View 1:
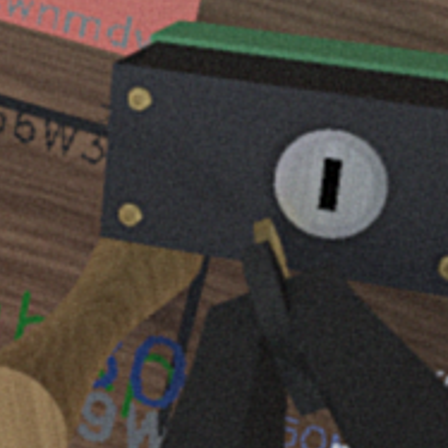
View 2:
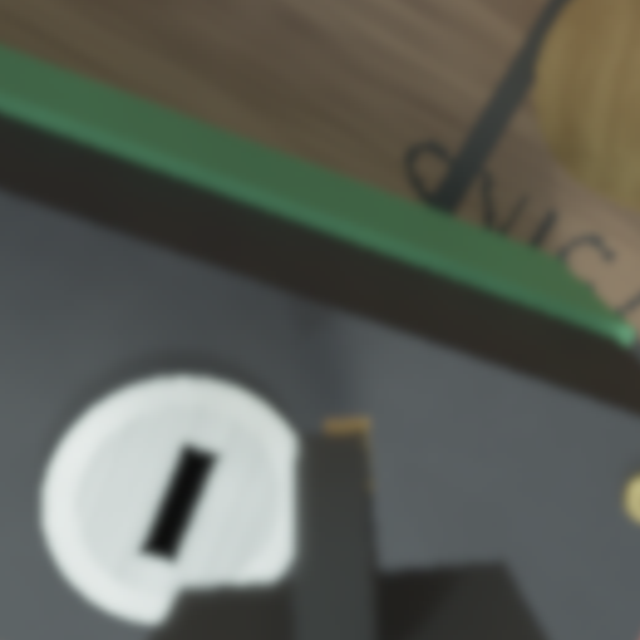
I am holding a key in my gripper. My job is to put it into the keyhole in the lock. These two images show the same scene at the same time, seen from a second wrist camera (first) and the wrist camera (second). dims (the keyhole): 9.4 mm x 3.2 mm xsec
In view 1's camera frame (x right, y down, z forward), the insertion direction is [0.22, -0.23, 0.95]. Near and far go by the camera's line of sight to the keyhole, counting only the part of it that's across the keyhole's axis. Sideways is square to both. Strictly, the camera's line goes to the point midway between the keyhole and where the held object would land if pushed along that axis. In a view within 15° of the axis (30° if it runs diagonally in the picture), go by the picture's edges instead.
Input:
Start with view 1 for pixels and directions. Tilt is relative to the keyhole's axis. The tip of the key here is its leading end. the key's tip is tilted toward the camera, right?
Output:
no
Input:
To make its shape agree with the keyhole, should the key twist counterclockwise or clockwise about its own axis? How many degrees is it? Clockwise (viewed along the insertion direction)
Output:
clockwise, 28°
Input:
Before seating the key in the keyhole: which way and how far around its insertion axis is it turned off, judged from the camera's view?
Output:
counterclockwise 28°
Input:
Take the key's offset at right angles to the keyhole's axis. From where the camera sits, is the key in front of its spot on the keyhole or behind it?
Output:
behind
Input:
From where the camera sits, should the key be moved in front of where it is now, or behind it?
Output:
in front
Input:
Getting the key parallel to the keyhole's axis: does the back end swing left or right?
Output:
left
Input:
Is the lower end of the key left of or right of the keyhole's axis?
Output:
left
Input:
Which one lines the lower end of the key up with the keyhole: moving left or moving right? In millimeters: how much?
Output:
right, 5 mm
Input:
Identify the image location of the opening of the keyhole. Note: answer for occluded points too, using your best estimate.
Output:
[330, 184]
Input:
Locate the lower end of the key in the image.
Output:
[269, 238]
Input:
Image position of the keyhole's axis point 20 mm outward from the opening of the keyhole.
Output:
[315, 220]
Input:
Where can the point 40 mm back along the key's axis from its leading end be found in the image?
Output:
[286, 335]
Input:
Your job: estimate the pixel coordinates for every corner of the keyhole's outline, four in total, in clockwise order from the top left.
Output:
[324, 156], [343, 159], [336, 212], [317, 209]
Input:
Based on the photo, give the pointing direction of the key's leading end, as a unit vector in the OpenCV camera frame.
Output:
[0.00, -0.23, 0.97]
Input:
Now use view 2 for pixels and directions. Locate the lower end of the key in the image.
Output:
[350, 438]
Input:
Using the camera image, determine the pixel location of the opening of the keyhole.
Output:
[179, 503]
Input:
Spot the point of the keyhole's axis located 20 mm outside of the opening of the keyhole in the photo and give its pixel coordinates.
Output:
[220, 624]
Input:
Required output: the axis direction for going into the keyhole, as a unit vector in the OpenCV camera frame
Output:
[-0.25, -0.38, 0.89]
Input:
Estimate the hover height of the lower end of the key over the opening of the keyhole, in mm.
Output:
4 mm
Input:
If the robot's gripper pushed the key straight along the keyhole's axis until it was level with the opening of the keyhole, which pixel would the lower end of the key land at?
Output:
[338, 417]
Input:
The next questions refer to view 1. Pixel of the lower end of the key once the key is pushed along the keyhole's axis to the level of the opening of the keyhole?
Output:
[273, 231]
